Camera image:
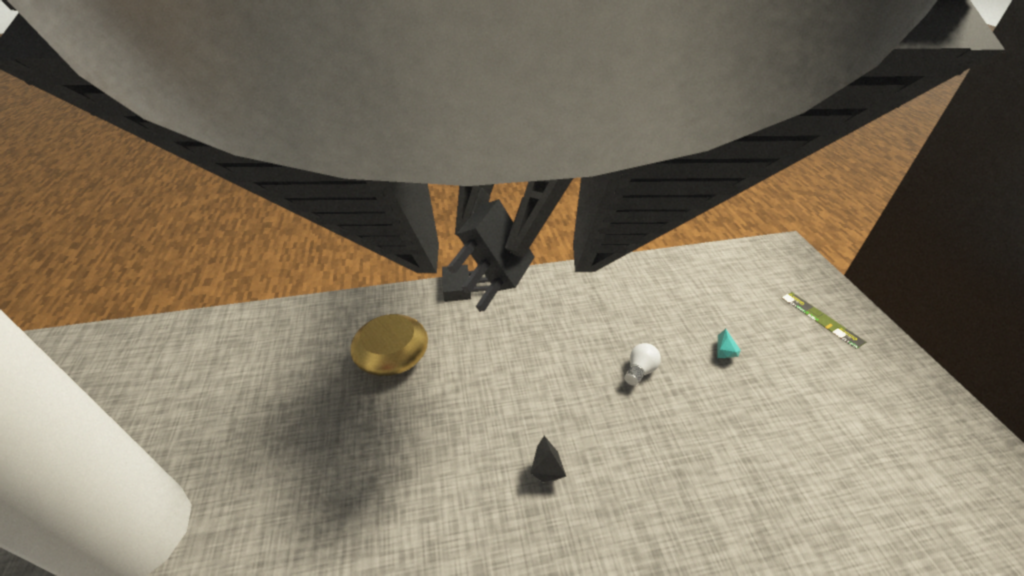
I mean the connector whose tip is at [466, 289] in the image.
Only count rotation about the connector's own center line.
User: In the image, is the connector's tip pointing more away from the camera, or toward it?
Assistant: toward

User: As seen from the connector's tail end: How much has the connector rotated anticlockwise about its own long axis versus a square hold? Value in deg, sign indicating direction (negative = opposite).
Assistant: -30

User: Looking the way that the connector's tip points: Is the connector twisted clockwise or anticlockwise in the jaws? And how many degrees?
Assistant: clockwise, 30 deg
